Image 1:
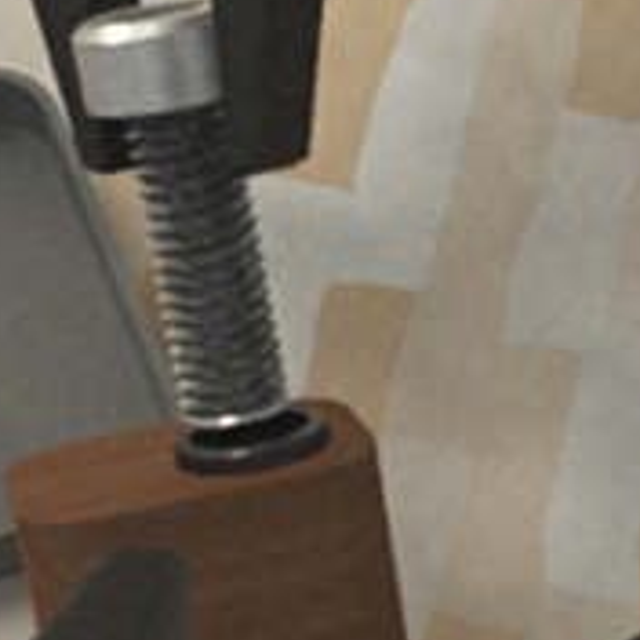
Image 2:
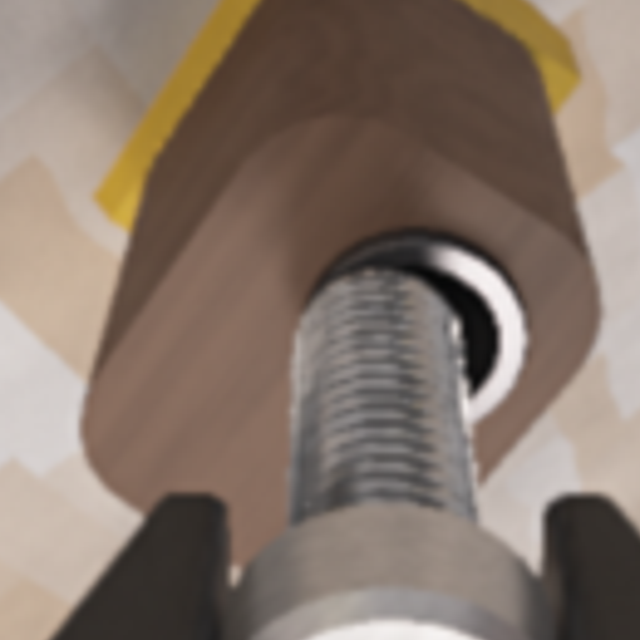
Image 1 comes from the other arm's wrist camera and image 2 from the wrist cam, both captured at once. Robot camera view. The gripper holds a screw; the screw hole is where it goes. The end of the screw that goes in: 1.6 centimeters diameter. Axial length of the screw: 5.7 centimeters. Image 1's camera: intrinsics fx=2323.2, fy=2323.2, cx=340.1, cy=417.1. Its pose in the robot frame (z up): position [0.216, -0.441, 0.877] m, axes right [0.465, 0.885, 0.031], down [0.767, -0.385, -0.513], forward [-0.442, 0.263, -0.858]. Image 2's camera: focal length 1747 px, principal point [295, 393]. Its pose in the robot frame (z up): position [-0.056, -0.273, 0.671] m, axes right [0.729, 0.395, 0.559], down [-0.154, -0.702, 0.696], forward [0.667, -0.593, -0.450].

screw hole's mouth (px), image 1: [249, 428]
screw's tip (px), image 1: [236, 411]
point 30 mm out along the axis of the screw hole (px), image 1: [213, 220]
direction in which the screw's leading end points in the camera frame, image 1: [0.17, 0.94, 0.30]
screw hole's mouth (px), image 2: [414, 344]
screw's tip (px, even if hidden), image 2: [377, 339]
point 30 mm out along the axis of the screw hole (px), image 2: [423, 513]
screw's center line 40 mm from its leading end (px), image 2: [385, 593]
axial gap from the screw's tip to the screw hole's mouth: 2 mm
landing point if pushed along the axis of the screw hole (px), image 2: [376, 331]
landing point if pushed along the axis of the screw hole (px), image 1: [239, 423]
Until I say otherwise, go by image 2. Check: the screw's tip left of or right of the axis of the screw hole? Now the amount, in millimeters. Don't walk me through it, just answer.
left, 4 mm
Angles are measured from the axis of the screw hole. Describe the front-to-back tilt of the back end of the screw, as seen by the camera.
Leaning away from the camera
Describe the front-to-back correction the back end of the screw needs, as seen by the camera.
Leaning toward the camera
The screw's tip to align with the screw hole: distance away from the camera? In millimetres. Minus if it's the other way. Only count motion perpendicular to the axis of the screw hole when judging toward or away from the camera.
2
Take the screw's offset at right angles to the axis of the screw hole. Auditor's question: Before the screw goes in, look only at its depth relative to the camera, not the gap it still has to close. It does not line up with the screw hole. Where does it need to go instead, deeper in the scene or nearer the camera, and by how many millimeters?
Deeper in the scene, 2 mm
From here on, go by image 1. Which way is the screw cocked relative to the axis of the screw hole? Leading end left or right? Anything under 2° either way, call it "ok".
ok
